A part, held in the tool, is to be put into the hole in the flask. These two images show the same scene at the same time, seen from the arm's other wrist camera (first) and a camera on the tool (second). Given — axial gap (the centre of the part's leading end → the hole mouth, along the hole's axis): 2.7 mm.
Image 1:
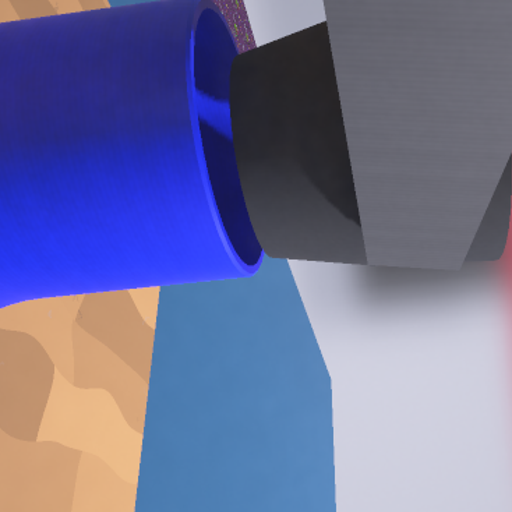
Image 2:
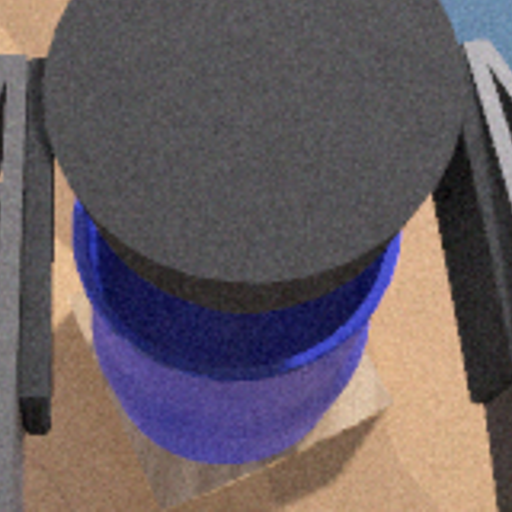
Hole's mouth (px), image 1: [236, 144]
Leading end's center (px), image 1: [258, 160]
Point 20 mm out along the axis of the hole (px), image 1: [385, 126]
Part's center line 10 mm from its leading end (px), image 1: [332, 151]
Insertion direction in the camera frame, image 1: [-0.99, 0.10, 0.07]
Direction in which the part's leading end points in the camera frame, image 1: [-0.99, 0.11, 0.08]
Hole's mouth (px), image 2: [237, 220]
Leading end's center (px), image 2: [247, 194]
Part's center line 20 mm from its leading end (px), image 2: [251, 124]
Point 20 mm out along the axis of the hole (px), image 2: [241, 154]
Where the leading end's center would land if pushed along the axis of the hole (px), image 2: [246, 202]
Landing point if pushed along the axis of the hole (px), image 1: [239, 163]
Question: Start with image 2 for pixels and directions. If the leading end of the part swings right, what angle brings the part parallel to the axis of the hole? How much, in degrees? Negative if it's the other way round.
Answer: 0
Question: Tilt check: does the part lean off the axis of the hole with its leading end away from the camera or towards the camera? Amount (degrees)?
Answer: 1° away
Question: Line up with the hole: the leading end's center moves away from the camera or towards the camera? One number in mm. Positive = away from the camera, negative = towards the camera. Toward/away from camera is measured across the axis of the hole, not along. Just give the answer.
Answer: -2
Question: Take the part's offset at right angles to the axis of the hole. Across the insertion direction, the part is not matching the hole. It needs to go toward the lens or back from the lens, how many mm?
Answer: Toward the lens, 2 mm.
